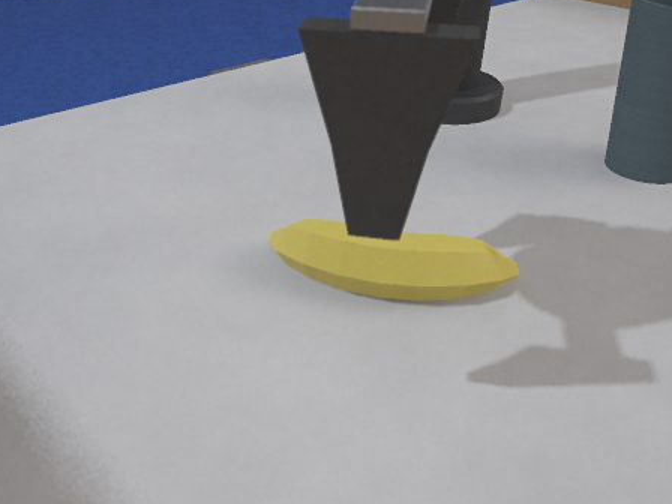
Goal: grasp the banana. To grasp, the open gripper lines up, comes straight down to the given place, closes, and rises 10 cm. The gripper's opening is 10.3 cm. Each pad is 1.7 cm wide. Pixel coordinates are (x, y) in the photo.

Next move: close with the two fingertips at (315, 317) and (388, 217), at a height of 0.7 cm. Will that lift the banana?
Yes
